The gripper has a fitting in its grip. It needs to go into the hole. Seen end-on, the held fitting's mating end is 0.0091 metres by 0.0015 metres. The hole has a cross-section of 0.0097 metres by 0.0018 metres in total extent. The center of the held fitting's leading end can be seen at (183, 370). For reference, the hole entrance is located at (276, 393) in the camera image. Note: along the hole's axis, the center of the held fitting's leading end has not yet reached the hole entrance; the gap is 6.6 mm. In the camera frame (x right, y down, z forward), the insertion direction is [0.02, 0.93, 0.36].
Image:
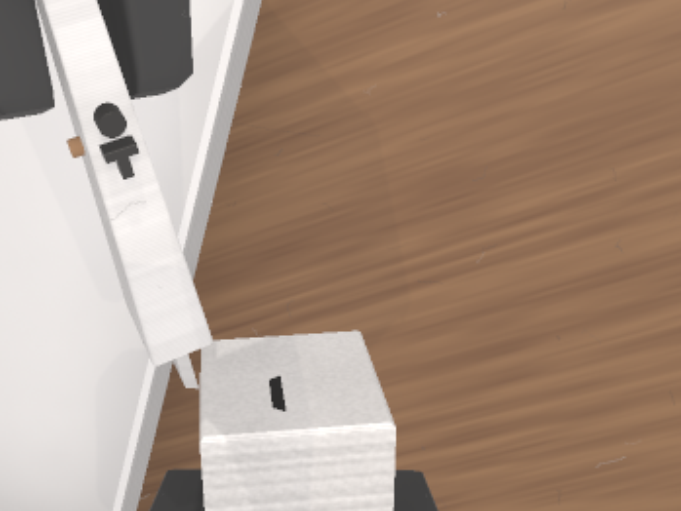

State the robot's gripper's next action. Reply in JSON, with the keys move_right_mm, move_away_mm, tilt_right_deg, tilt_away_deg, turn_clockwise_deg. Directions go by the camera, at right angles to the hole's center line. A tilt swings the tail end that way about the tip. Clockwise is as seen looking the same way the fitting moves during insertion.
{"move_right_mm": 12.6, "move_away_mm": 3.2, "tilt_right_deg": 9, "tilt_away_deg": 14, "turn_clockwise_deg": 17}
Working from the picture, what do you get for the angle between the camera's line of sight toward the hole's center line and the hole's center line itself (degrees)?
57
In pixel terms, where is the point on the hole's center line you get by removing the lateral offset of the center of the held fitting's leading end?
(275, 352)
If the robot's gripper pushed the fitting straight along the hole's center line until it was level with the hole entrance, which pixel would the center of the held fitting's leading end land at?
(186, 412)
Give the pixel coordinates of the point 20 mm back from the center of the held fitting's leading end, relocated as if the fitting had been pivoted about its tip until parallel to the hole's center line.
(172, 231)
